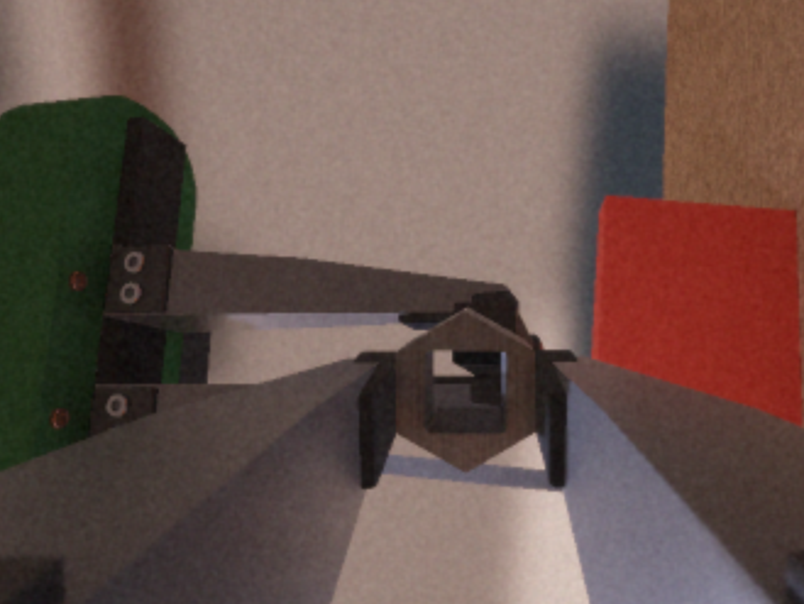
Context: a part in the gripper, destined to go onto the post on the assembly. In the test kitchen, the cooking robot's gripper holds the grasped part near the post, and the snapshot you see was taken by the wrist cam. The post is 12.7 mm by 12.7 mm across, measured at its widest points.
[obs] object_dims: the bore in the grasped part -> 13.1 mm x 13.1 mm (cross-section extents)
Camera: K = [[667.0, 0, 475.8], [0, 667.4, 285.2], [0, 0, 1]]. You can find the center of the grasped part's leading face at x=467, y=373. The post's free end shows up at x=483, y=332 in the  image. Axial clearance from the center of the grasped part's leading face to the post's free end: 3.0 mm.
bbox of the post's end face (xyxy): [452, 301, 515, 364]
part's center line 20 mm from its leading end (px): x=465, y=388
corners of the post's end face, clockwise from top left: x=453, y=302, x=515, y=301, x=515, y=364, x=452, y=364
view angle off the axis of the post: 11°
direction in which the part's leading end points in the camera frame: [0.00, 0.00, 1.00]
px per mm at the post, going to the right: 5.0
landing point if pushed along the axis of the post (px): x=470, y=374
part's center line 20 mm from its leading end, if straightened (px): x=448, y=363
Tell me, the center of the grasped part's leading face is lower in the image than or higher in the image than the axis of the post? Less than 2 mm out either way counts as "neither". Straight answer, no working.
lower
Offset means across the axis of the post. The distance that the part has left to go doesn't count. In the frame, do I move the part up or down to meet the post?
up
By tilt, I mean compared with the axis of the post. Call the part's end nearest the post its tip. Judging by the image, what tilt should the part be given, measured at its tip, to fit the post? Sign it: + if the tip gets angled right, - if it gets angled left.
8°
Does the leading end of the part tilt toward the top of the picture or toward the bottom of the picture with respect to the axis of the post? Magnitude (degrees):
up, 12°
